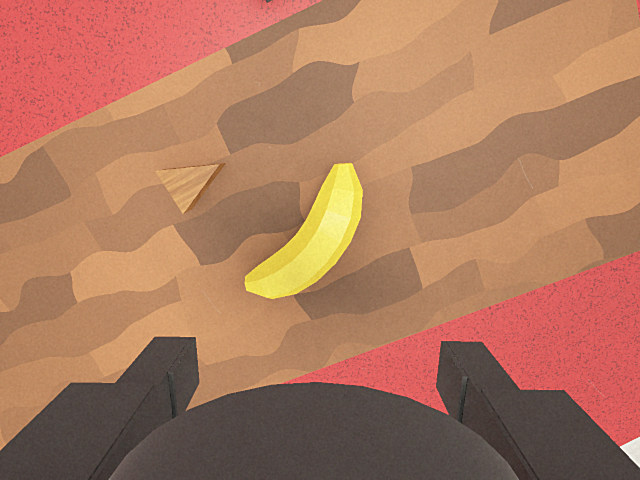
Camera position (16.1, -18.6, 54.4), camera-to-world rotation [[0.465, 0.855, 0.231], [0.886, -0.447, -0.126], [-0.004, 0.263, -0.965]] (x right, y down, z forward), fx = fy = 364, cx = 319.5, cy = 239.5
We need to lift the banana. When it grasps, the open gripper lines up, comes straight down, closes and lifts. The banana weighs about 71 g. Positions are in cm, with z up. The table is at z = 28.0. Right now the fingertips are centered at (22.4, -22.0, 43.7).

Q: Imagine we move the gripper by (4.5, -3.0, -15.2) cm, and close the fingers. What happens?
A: The fingers miss it, and close on air.

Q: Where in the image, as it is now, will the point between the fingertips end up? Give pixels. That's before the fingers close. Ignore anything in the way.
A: (312, 308)

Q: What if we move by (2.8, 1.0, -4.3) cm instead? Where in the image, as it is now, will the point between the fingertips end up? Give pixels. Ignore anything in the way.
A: (365, 346)

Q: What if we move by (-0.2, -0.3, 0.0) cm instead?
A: (307, 362)

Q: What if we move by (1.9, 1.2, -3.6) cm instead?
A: (362, 336)

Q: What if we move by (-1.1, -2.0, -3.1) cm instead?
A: (264, 316)

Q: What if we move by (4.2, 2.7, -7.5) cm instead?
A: (398, 321)

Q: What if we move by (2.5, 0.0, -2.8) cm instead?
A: (345, 368)

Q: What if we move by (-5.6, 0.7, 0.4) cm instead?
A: (249, 210)
